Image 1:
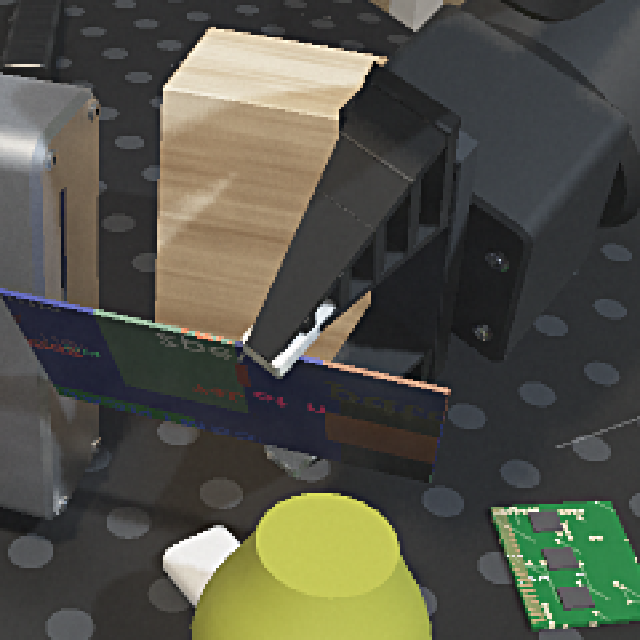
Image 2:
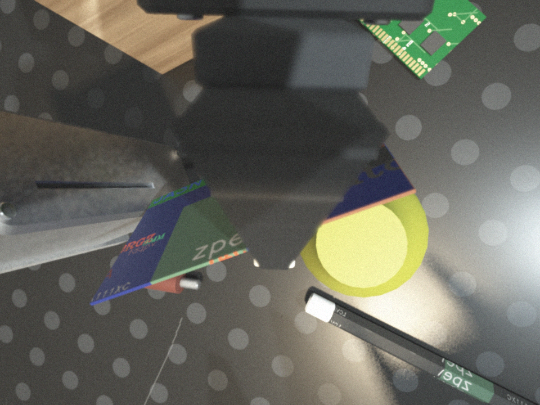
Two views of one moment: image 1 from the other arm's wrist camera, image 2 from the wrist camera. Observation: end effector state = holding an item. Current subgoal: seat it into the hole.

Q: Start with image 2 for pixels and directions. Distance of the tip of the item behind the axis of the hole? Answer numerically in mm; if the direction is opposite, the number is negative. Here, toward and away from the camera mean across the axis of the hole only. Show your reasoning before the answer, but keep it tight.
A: Image 2: tip at x=127, y=242, hole at x=108, y=185
Image 1: tip at x=31, y=346, hole at x=64, y=298
Let g be the gap along the axis, d the offset away from image 2's camera, and s the offset downward in image 2
s ≈ 20.0 mm
In image 2 it looks -3.0 mm out along the axis: 0.82 g + 0.58 d - 0.05 s = -3.0
In image 1 it looks 11.4 mm across the axis (down is positive): 0.67 d + 0.74 s = 11.4
Solving: g = 1.2 mm, d = -5.1 mm
=> -5.1
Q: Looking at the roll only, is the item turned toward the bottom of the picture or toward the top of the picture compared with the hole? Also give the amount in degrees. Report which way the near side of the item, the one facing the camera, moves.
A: 30° down
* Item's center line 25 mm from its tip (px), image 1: x=144, y=372
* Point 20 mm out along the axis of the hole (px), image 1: x=149, y=317
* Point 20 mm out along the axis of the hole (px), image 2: x=157, y=163
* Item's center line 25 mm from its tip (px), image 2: x=192, y=217
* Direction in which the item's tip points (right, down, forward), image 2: [-0.91, 0.34, 0.23]
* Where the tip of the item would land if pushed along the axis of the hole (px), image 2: x=125, y=243
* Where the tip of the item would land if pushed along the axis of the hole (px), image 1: x=26, y=345
